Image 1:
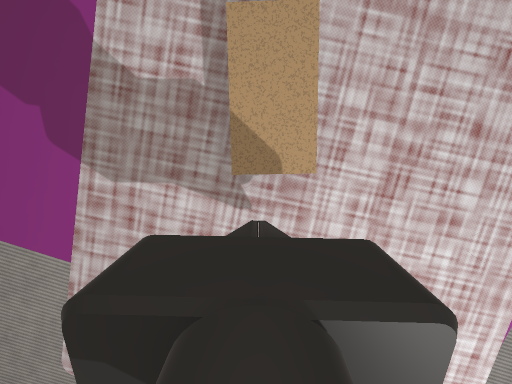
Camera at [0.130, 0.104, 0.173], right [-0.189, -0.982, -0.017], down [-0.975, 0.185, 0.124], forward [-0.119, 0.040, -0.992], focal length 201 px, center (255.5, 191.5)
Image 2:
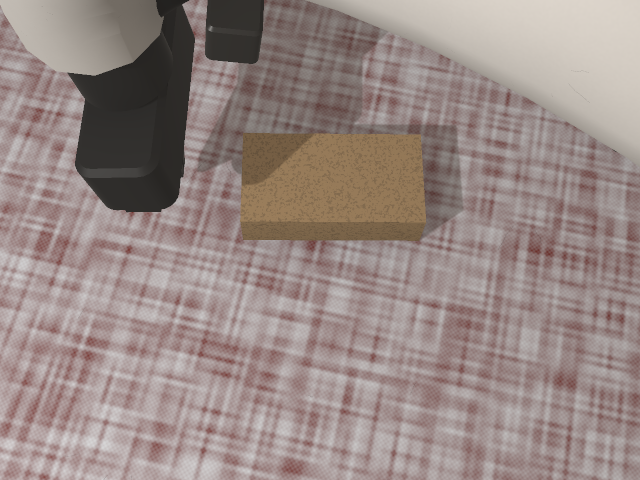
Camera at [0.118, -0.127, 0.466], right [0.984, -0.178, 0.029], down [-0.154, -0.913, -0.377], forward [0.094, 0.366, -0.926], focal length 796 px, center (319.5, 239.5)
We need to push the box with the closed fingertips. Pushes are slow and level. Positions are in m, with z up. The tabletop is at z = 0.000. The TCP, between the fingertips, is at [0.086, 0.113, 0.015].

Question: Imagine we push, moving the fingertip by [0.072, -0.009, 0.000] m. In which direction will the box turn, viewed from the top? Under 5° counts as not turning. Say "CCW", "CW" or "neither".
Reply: CW
